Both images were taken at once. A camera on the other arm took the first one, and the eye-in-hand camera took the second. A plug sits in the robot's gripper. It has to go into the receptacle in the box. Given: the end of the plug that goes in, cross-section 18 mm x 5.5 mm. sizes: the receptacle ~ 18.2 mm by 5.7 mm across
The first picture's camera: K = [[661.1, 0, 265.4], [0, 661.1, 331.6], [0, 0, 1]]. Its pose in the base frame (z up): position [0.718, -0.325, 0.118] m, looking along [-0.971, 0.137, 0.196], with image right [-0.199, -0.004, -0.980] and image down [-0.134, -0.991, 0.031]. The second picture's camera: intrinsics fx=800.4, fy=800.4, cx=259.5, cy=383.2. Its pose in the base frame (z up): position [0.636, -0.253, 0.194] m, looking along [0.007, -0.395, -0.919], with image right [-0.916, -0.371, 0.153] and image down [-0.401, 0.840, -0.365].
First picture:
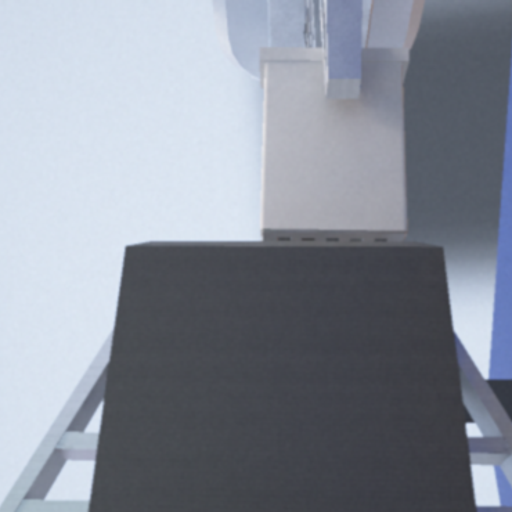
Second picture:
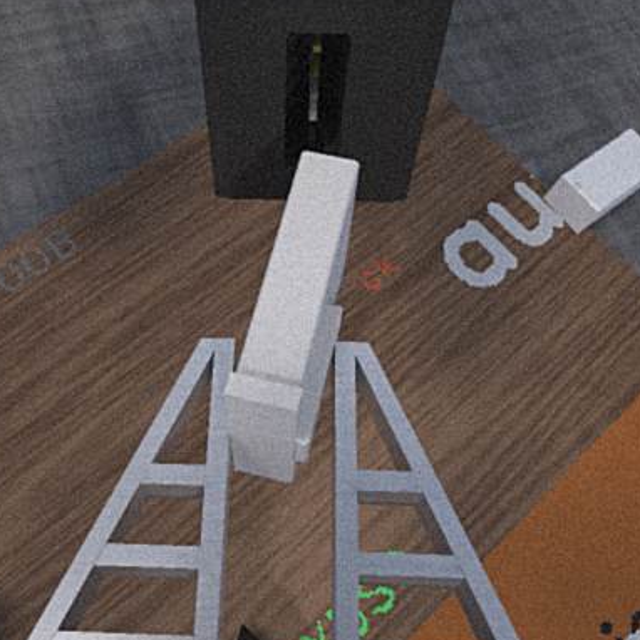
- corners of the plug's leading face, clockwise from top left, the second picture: (302, 148), (360, 159), (344, 265), (297, 255)
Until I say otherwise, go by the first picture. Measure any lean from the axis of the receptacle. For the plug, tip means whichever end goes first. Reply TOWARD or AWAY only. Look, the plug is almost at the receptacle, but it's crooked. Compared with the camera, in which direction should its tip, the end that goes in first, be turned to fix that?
TOWARD
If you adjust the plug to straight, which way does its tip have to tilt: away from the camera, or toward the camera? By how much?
Toward the camera, 12 degrees
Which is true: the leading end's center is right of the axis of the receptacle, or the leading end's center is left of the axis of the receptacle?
right
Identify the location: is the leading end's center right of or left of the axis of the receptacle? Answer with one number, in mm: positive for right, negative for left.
+7
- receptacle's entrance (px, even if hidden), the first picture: (277, 284)
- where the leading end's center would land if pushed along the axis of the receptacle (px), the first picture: (333, 292)
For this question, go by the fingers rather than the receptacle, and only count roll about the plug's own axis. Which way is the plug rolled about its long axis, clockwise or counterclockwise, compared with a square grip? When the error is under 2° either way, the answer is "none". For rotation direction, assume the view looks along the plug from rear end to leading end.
none
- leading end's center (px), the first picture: (332, 240)
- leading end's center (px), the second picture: (325, 212)
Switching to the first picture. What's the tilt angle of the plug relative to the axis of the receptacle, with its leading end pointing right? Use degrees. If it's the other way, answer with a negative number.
-1
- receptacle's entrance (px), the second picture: (314, 108)
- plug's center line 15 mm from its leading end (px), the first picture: (332, 134)
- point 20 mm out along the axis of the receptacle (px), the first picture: (279, 155)
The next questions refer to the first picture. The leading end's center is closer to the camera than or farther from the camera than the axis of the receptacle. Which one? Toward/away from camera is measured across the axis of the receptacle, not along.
farther
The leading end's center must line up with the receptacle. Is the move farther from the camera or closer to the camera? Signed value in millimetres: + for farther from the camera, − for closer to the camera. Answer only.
-2
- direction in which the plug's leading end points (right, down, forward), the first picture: [-0.03, 0.97, -0.26]
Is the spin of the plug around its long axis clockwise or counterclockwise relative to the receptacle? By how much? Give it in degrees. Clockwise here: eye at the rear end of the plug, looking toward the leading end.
0°
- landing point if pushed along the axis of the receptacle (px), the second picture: (325, 154)
